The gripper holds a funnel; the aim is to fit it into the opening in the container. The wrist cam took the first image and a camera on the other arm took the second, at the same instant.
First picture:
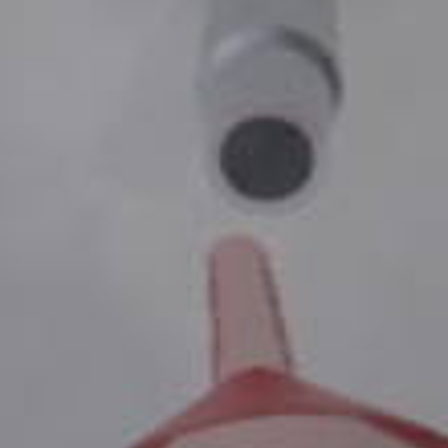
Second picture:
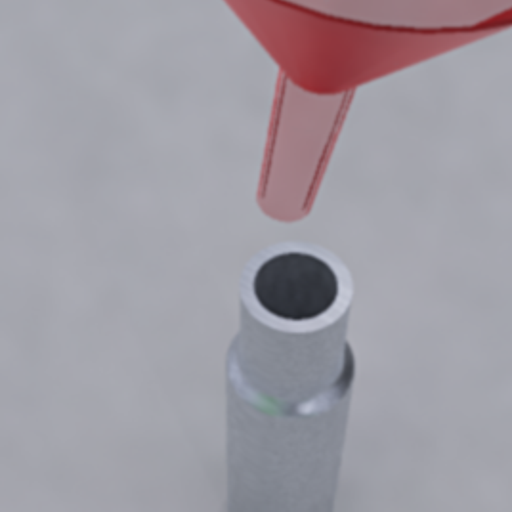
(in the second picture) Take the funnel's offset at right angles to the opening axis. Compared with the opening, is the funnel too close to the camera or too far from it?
Too close
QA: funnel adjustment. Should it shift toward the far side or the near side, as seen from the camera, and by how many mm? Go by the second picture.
Far side, 3.2 mm
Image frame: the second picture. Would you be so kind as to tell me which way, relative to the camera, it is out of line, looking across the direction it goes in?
Toward the camera
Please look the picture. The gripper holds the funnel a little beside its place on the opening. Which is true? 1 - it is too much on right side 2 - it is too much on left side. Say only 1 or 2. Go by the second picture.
2
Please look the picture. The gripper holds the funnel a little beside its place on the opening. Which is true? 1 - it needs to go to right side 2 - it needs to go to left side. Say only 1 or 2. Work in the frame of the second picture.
1
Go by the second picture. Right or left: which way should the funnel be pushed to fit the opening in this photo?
It should be pushed to the right.
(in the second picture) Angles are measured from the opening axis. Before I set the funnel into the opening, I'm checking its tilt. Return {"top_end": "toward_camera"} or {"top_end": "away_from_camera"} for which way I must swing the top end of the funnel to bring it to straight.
{"top_end": "away_from_camera"}
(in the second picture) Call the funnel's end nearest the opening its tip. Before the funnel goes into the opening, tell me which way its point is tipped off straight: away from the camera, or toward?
Away
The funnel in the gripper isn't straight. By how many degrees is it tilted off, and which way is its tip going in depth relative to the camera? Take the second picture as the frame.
3°, tip away from the camera
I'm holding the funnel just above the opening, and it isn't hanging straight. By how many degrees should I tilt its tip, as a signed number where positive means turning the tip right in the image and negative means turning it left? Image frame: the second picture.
8°
